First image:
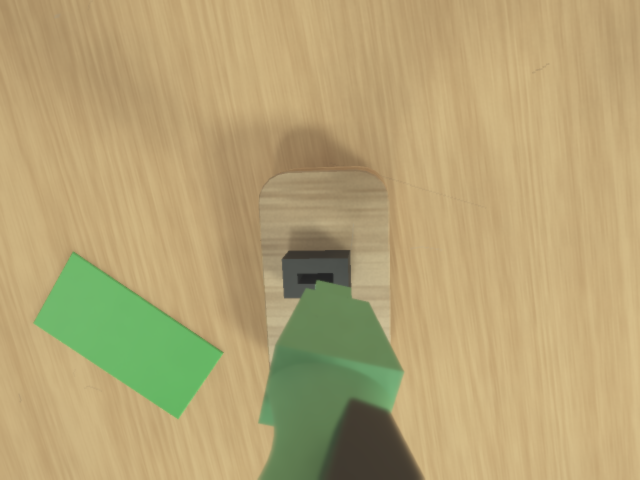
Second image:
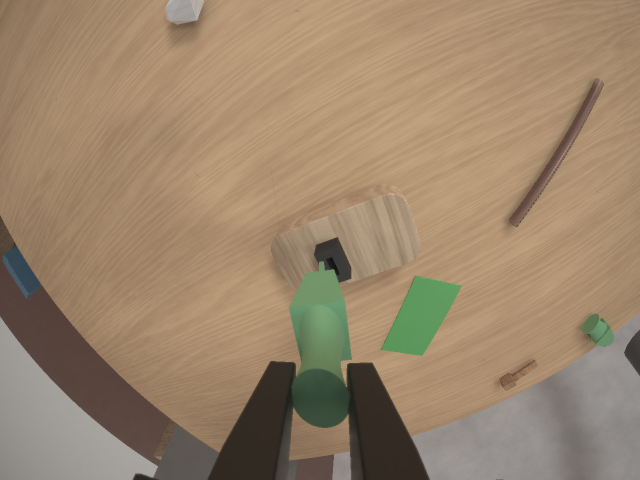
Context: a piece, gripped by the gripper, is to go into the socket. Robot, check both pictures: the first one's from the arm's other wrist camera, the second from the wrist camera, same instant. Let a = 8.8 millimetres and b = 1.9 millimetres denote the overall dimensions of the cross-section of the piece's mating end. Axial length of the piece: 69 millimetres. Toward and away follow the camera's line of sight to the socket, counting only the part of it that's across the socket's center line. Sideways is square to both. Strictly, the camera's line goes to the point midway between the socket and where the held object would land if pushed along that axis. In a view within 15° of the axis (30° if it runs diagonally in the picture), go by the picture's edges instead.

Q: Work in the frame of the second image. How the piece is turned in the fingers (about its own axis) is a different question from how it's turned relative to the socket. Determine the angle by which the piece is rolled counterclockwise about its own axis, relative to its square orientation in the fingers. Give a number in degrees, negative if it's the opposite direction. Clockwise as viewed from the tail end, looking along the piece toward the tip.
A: 8.6
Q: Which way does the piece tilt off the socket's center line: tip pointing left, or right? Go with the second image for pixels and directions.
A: left
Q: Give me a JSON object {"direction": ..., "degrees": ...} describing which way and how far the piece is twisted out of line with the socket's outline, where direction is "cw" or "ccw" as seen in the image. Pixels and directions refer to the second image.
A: {"direction": "cw", "degrees": 15.4}
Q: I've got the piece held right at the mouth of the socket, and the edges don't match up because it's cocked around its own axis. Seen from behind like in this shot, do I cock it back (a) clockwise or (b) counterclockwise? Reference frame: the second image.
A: b
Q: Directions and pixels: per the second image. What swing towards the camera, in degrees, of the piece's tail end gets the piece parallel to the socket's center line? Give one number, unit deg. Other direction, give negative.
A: -7.1
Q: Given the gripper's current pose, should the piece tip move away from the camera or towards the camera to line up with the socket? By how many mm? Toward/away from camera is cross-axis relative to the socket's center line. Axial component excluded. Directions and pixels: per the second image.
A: 4.8 mm away
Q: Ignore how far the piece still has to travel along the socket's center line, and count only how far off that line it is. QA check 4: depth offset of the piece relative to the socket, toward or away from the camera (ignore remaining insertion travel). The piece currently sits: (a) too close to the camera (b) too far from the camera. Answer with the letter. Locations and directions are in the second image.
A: a
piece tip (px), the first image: [333, 287]
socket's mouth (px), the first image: [315, 278]
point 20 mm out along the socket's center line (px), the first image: [304, 302]
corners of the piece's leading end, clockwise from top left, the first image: [317, 280], [350, 287], [348, 293], [316, 286]
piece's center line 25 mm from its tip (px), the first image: [331, 337]
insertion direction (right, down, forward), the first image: [0.10, -0.20, 0.97]
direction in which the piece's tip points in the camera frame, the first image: [0.01, -0.31, 0.95]
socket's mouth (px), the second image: [333, 266]
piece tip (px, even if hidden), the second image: [322, 270]
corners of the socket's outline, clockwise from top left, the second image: [325, 259], [332, 256], [340, 274], [334, 276]
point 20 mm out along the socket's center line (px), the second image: [330, 291]
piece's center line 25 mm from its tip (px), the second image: [322, 300]
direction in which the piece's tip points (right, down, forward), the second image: [0.01, -0.31, 0.95]
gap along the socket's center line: 12.4 mm
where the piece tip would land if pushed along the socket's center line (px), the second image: [325, 256]
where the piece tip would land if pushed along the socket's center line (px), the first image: [337, 273]
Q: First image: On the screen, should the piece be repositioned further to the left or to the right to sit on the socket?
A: It should be repositioned further to the left.
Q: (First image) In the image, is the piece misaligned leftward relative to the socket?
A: No
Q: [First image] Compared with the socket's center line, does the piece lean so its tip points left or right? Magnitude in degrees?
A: 6.7° left
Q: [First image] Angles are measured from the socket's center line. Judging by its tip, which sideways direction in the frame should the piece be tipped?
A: Right
